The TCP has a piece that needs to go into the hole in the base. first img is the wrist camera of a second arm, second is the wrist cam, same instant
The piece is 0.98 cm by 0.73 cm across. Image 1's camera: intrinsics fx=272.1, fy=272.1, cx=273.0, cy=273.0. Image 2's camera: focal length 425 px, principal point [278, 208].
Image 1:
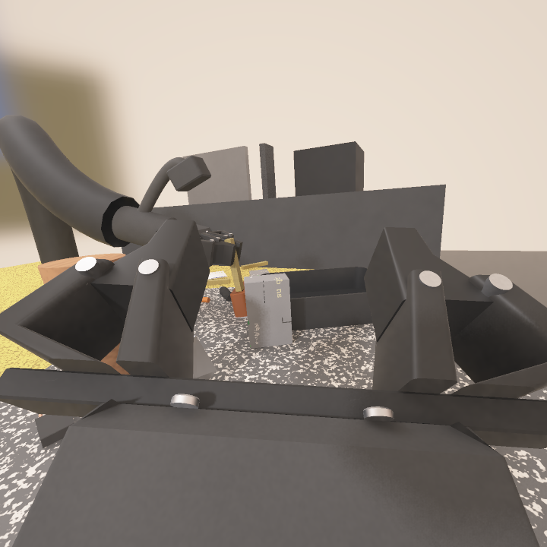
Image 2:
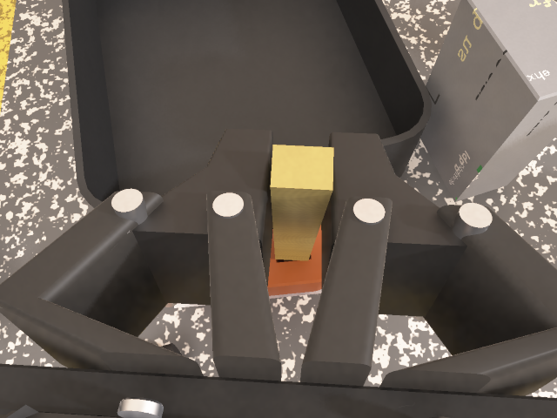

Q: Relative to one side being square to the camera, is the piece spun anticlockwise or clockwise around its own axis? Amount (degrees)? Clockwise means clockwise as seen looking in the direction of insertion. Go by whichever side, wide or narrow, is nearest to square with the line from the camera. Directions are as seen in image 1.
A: Hard to tell from this view: probably between 39.0° clockwise and 18.0° anticlockwise. I'd look again from closer, or from another side.
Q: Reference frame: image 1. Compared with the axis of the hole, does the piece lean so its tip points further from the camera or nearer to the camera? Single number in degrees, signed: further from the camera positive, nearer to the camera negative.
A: 2.0
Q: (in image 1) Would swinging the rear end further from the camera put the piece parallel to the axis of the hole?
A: Yes
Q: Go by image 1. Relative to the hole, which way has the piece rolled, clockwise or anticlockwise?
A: Clockwise
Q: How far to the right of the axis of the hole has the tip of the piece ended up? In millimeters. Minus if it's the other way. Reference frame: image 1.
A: 0
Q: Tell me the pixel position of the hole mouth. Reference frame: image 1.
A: [240, 290]
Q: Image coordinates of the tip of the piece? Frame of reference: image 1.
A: [240, 290]
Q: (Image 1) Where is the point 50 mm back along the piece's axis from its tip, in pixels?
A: [231, 249]
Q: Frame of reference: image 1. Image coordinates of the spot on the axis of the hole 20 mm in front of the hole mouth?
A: [236, 274]
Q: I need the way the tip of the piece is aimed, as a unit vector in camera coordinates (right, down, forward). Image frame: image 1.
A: [0.17, 0.95, 0.26]
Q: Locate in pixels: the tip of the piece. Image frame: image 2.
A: [292, 248]
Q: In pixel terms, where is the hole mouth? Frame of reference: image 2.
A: [292, 247]
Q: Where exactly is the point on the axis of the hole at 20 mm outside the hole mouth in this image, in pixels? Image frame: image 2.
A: [292, 232]
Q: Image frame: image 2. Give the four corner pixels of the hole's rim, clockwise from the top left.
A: [273, 236], [308, 232], [311, 259], [276, 262]
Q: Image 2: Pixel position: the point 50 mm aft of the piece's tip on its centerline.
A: [299, 192]
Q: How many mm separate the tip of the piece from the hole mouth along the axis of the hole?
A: 0 mm
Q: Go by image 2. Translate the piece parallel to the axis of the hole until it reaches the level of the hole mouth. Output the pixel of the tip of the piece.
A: [292, 248]
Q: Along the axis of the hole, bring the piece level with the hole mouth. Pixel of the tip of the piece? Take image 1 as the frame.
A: [240, 290]
